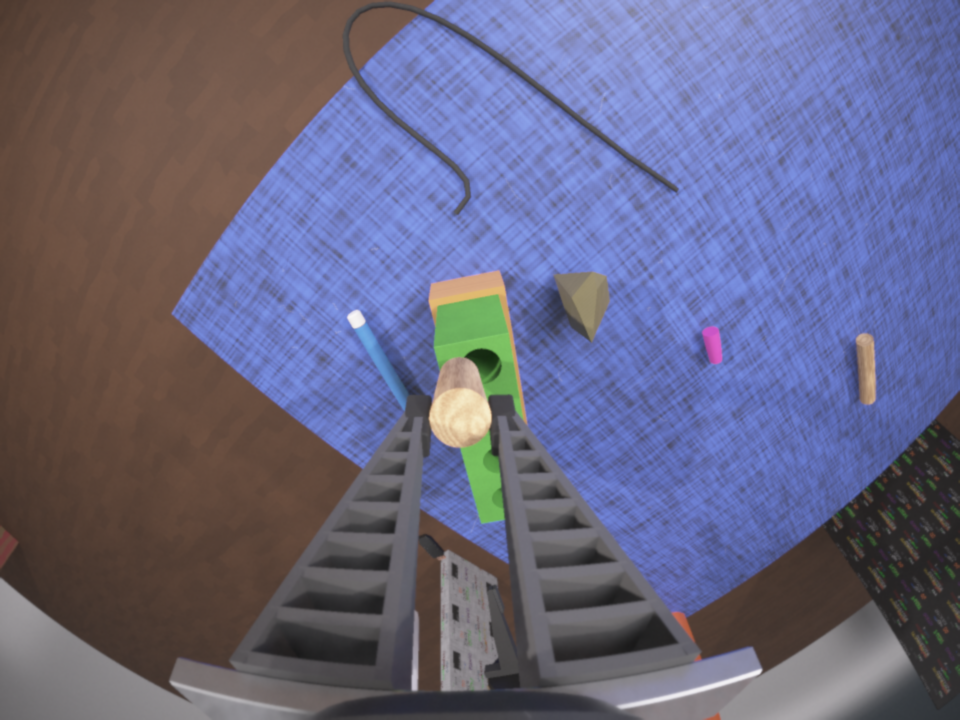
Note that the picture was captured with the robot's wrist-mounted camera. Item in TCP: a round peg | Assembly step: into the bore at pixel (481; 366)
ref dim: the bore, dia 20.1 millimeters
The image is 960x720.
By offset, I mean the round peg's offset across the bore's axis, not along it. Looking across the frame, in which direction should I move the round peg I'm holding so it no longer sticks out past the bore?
To the right.

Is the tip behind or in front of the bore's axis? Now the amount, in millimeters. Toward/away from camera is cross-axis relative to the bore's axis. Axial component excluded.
1 mm in front
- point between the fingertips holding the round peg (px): x=460, y=405
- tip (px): x=459, y=376

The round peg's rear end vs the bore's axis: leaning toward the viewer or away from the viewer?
toward

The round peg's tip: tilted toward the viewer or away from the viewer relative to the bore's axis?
away
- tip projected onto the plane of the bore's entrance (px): x=458, y=367
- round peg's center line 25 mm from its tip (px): x=459, y=386
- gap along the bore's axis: 10 mm
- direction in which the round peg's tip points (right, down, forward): [-0.05, -0.12, 0.99]
